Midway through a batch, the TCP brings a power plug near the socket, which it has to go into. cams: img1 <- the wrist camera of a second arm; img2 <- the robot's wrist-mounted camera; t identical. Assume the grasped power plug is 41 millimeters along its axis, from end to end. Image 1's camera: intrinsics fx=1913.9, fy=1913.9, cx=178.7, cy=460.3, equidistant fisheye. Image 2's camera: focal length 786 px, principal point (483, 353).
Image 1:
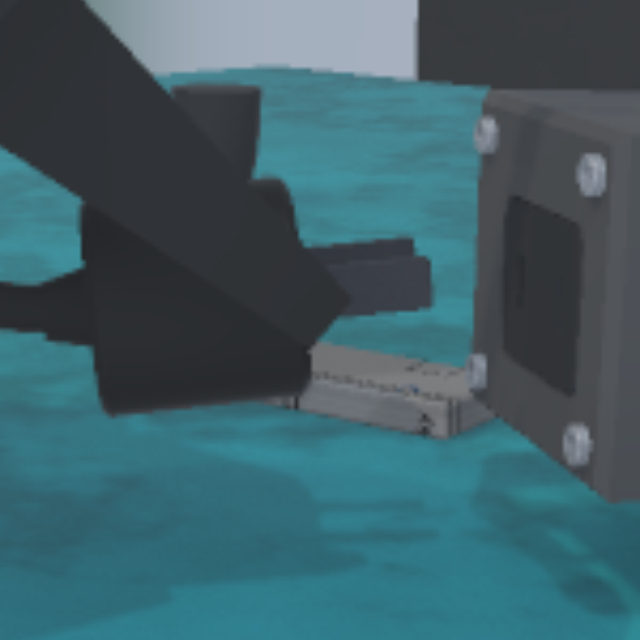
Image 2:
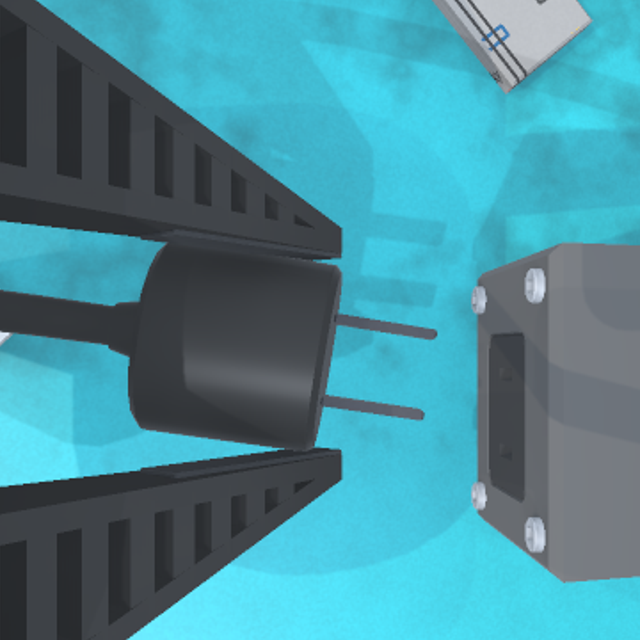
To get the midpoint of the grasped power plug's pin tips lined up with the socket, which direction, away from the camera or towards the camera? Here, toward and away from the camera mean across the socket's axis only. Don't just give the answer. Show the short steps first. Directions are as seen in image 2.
Image 2: tip at (429, 375), socket at (505, 413)
Image 1: tip at (423, 271), socket at (539, 293)
Let g be the gap along the axis, d the offset away from image 2's camera, and s the offset downward in image 2
s ≈ -6.3 mm
In image 2 it looks 11.9 mm out along the axis: 0.96 g + 0.28 d + 0.01 s = 11.9
In image 1 it looks -3.1 mm across the axis (down is positive): 0.99 d + 0.16 s = -3.1
Solving: g = 13.1 mm, d = -2.1 mm
So: away
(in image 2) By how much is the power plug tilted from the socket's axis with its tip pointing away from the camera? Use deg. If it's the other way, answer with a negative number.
-6
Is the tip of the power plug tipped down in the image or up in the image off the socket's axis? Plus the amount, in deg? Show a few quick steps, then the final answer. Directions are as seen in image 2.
Tip at (429, 375)
30 mm back along its center line: (234, 344)
If it were straight, that would be at (229, 376)
The difference has a component of 32.6 px up in the image
At about 6.66 px/mm, that's 32.6 / 6.66 = 4.9 mm
Its tail end leans asin(4.9 / 30) = 9° that way, so its tip points down in the image
So: down, 9°
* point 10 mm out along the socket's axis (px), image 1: (462, 295)
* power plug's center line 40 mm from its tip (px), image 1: (101, 305)
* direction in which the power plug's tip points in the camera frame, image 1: [0.99, -0.11, 0.00]
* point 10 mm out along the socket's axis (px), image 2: (445, 414)
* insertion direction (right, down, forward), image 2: [0.97, 0.00, 0.26]
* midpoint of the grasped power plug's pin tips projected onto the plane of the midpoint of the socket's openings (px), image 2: (508, 374)
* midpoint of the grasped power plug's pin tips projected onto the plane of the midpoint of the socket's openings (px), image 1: (521, 269)
